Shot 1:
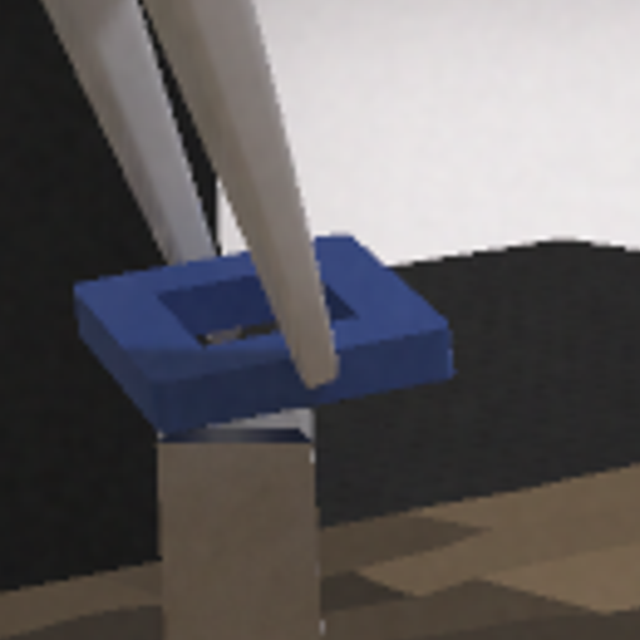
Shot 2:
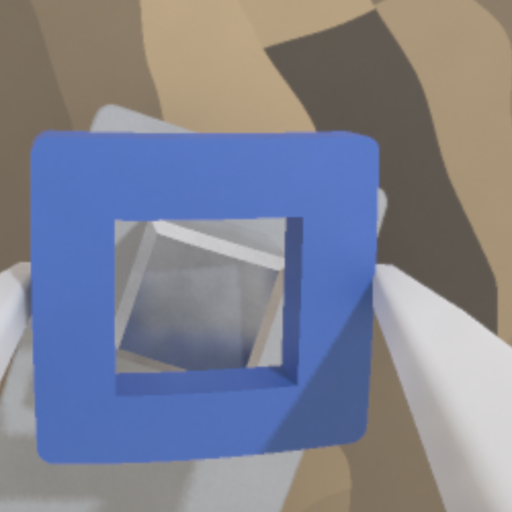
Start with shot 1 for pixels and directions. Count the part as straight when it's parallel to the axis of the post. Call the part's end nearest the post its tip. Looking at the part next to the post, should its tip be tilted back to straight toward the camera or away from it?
Its tip should be tilted back toward the camera.
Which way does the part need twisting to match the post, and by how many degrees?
Clockwise, 18°
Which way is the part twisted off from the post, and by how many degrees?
Counterclockwise, 18°
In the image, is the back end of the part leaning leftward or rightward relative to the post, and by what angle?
Leftward, 4°
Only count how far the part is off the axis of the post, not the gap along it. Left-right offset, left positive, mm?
-4.5 mm
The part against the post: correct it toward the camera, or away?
toward the camera
